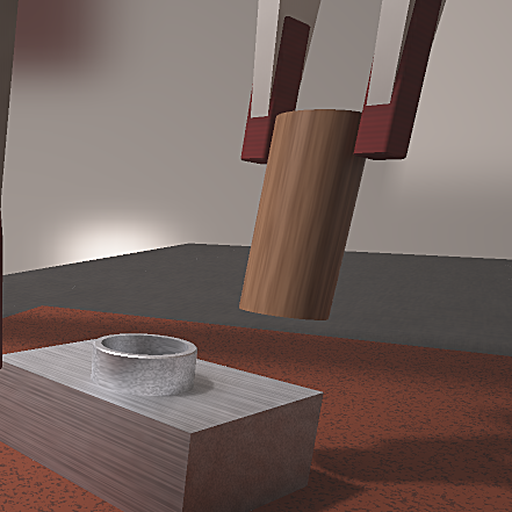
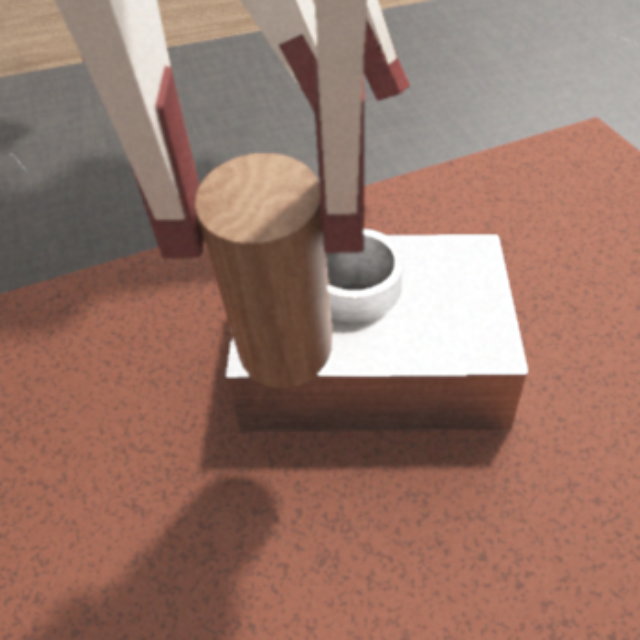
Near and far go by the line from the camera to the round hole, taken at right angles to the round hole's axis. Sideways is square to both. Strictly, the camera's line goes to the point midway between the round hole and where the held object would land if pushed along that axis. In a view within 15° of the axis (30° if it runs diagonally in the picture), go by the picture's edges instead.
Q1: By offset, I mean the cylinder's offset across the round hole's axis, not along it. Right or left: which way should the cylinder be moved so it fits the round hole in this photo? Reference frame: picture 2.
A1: right
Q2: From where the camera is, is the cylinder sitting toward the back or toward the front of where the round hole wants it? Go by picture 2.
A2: front
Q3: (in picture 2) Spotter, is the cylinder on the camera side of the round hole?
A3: Yes
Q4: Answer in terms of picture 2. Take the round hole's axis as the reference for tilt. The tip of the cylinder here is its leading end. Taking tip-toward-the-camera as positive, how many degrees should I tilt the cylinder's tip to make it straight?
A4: 6 degrees
